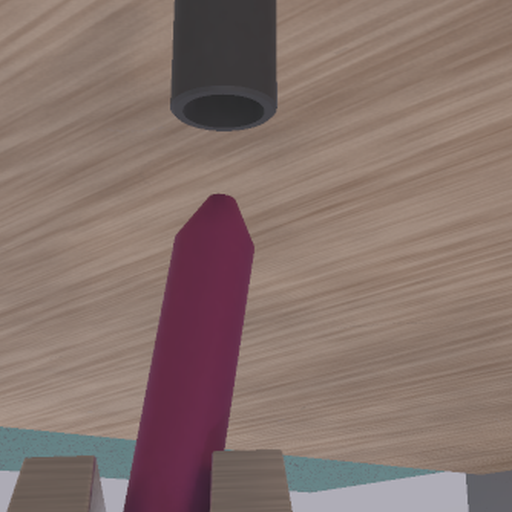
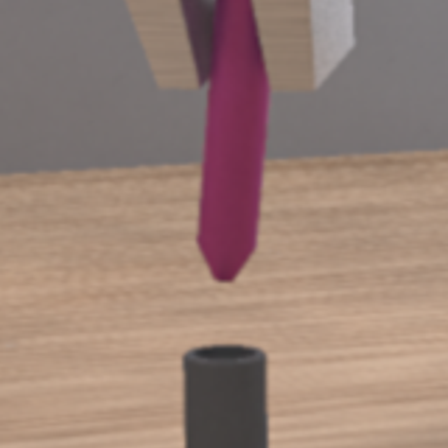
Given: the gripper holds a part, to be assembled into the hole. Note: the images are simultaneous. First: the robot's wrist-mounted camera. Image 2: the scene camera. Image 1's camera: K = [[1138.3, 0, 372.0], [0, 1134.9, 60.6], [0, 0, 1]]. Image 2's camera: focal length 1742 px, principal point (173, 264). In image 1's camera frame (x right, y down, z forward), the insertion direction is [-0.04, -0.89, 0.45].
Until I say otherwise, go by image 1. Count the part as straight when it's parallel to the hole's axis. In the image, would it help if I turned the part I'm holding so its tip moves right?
No

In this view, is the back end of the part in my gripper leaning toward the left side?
Yes

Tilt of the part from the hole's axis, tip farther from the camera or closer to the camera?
farther
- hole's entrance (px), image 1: (223, 111)
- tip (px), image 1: (222, 199)
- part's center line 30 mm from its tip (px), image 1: (172, 496)
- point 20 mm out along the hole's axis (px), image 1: (220, 289)
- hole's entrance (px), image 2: (224, 352)
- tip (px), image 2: (223, 279)
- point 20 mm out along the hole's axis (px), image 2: (222, 208)
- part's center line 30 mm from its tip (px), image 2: (241, 62)
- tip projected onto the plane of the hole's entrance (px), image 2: (225, 352)
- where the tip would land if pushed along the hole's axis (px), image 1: (223, 111)
